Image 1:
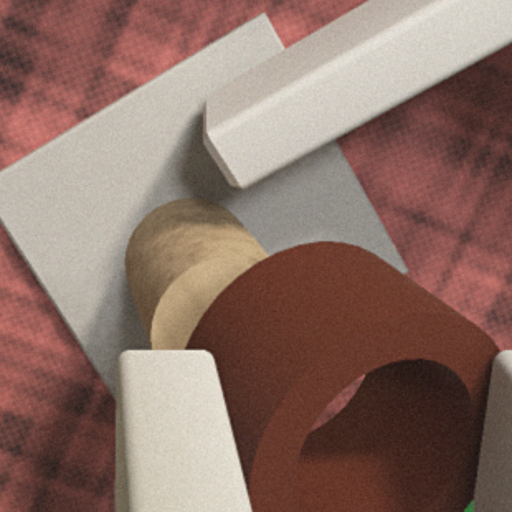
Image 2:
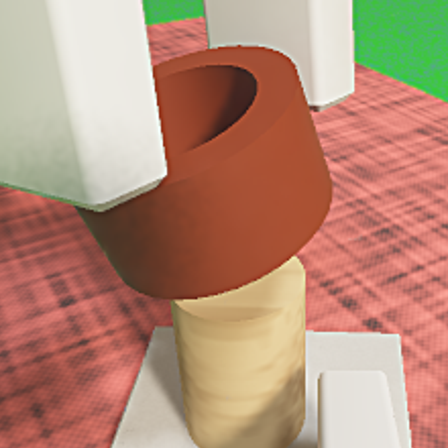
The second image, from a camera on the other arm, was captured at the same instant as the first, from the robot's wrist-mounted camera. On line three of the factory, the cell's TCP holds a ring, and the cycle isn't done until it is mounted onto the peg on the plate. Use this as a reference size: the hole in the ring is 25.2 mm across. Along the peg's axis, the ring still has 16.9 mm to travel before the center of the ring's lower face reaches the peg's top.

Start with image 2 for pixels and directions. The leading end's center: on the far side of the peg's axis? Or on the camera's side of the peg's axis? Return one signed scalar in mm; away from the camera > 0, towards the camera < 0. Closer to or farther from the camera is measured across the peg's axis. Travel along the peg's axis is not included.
-6
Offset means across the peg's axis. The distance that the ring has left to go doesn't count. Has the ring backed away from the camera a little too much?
No
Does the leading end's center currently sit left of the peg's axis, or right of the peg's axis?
left
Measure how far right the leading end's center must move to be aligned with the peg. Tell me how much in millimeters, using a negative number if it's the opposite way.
2
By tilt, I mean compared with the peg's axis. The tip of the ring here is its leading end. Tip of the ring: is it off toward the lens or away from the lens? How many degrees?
Away from the lens, 6°
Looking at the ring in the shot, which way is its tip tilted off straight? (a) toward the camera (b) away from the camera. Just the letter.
b
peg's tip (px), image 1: (229, 332)
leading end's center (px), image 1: (296, 363)
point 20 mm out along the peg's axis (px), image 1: (263, 391)
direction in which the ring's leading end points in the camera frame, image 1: [-0.34, -0.30, 0.89]
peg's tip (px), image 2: (237, 277)
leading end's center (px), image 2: (221, 213)
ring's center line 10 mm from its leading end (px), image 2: (199, 164)
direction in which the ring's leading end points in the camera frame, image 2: [0.27, 0.75, 0.60]
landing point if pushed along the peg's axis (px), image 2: (228, 297)
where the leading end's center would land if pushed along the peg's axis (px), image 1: (264, 316)
